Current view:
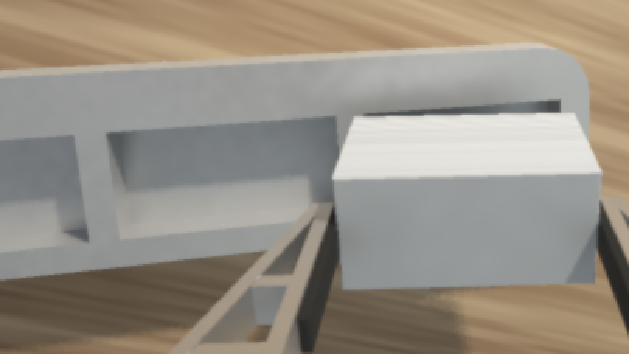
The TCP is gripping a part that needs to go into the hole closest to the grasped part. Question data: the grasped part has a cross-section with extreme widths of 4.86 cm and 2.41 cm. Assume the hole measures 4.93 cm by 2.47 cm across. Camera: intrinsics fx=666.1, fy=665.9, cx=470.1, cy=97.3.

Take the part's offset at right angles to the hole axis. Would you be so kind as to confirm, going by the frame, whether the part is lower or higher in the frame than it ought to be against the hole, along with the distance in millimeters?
Higher, 2 mm
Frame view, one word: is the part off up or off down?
up
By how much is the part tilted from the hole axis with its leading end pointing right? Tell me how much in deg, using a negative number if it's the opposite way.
11
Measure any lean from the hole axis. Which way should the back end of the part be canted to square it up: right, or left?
It should be canted right.
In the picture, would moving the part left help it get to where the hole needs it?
No
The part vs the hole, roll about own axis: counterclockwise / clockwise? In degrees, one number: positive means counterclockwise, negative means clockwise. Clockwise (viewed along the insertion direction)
0
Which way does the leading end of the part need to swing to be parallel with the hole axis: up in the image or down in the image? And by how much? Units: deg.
Down, 10°
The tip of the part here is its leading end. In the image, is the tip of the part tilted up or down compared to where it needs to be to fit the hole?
up
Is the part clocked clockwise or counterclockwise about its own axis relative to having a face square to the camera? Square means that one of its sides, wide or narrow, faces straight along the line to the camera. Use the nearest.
Clockwise
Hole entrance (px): [466, 155]
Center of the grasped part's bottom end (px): [465, 163]
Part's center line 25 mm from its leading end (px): [467, 220]
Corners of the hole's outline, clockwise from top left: [363, 113], [560, 99], [560, 193], [369, 213]
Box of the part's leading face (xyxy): [354, 112, 573, 212]
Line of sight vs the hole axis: 20°
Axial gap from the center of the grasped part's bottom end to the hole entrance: 12 mm
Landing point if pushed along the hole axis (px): [454, 150]
